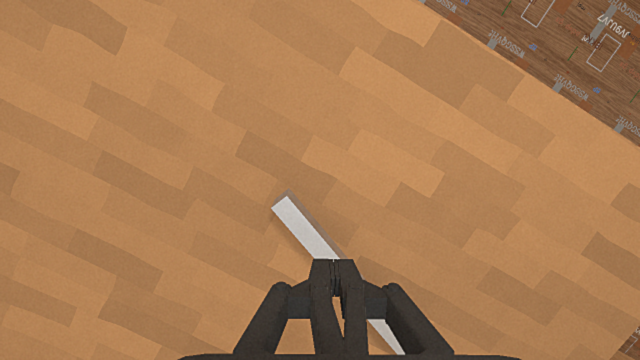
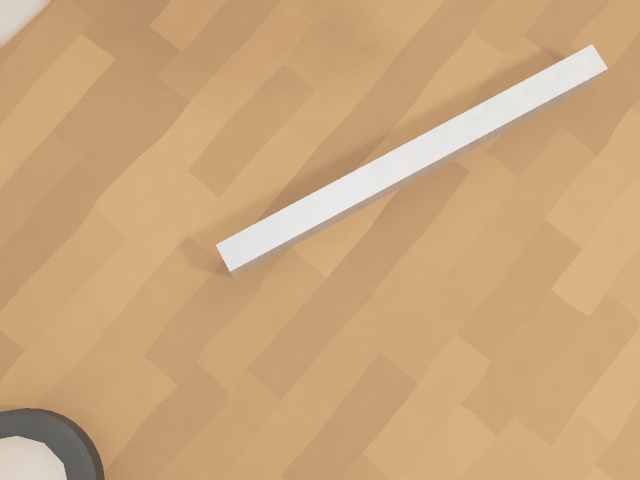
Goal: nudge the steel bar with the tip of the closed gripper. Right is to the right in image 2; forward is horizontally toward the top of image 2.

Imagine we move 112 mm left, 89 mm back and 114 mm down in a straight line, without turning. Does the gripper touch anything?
No.
